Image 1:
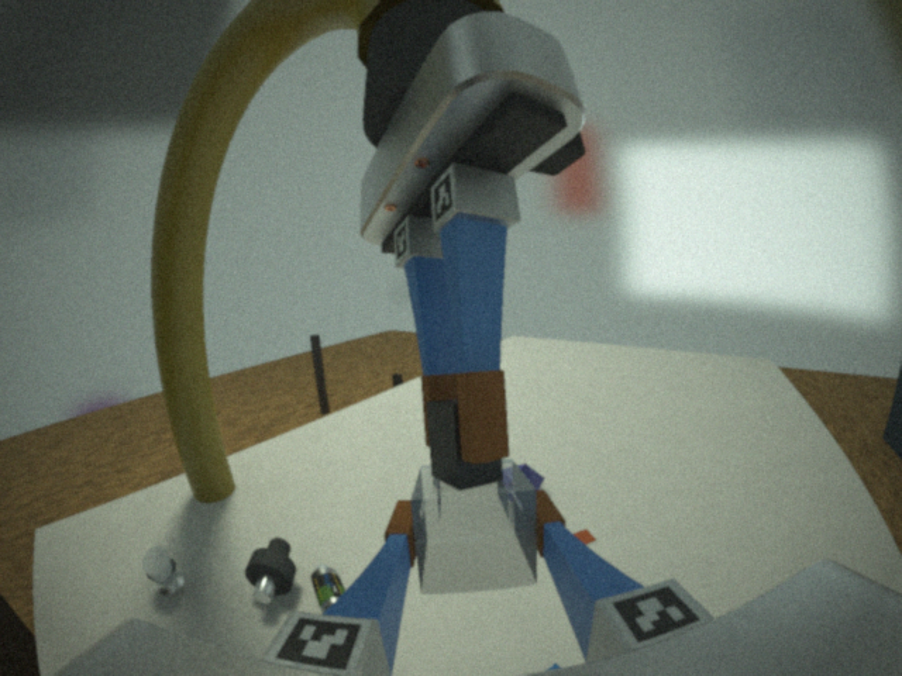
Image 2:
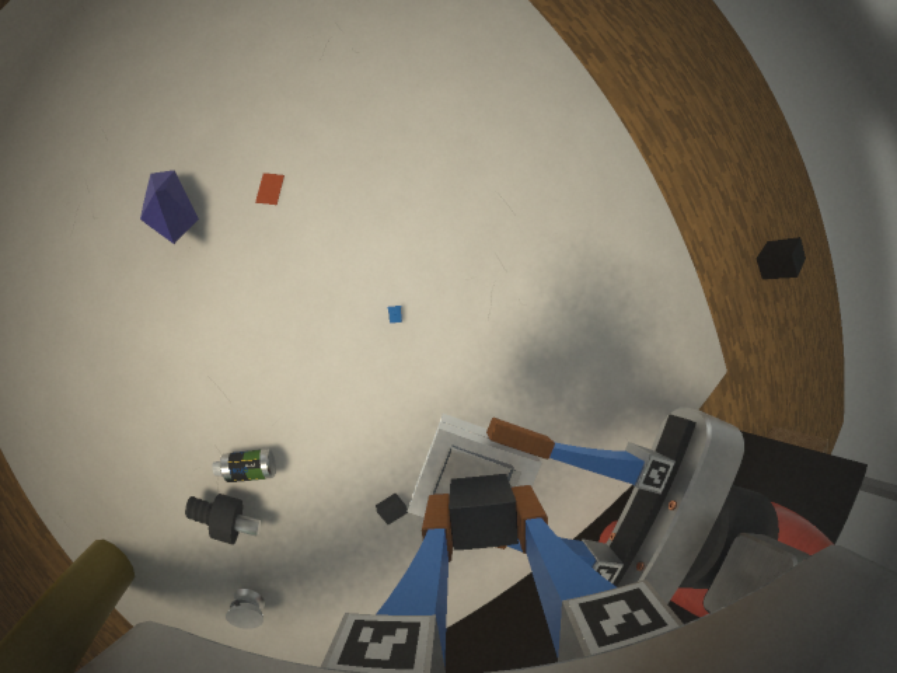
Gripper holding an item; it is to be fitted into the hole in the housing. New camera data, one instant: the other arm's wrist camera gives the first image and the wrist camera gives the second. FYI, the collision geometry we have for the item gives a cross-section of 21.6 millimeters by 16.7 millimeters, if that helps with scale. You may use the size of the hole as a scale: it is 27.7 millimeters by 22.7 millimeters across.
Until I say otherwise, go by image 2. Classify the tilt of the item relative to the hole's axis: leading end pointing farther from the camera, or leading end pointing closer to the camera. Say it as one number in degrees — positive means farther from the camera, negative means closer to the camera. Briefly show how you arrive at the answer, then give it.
Leading end at (479, 495)
20 mm back along its center line: (482, 516)
If it were straight, that would be at (482, 516)
The difference has a component of 0.0 px farther from the camera
At about 2.5 px/mm, that's 0.0 / 2.5 = 0.0 mm
Its rear end leans asin(0.0 / 20) = 0° that way
Answer: 0

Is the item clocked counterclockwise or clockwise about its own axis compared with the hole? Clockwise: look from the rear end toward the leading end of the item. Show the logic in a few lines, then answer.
Across its leading end, its midline runs from (452, 497) to (506, 492)
Matched to the hole, that would run from (454, 487) to (504, 503)
So it's rolled about 26° counterclockwise
Answer: counterclockwise

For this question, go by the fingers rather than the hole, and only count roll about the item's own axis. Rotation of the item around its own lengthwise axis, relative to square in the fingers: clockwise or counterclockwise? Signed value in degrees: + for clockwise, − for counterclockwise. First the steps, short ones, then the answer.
Across its leading end, its midline runs from (452, 497) to (506, 492)
Square in the fingers, that would run from (452, 497) to (506, 492)
So it's rolled about 0°
Answer: 0

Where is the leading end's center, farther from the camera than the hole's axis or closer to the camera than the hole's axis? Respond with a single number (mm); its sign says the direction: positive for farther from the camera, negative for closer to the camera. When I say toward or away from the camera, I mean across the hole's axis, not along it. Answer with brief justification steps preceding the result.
Image 2: leading end at (479, 495), hole at (474, 489)
Image 1: leading end at (465, 479), hole at (469, 476)
Let g be the gap along the axis, d the offset away from image 2's camera, and s the offset to the right in image 2
s ≈ 2.0 mm
In image 2 it looks 2.6 mm out along the axis: 0.37 g + 0.93 d - 0.02 s = 2.6
In image 1 it looks -0.7 mm out along the axis: 0.96 g - 0.14 d - 0.24 s = -0.7
Solving: g = 0.2 mm, d = 2.8 mm
Answer: 2.8

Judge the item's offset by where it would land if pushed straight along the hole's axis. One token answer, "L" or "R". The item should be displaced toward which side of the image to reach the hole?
L

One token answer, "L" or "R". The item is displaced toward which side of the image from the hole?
R

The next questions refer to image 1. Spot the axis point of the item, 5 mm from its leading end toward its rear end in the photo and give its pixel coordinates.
(464, 465)

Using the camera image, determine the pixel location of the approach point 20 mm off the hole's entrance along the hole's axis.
(466, 422)

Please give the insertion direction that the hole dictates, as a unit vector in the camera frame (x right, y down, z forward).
[0.07, 0.99, -0.10]

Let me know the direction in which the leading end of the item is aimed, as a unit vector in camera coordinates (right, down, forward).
[0.07, 0.99, -0.10]

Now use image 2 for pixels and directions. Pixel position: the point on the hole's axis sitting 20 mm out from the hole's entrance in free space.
(476, 510)

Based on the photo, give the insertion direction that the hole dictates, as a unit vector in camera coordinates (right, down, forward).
[0.03, 0.04, 1.00]

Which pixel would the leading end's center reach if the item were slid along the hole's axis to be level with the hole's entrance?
(479, 495)

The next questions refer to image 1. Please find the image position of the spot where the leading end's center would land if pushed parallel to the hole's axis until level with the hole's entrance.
(465, 479)
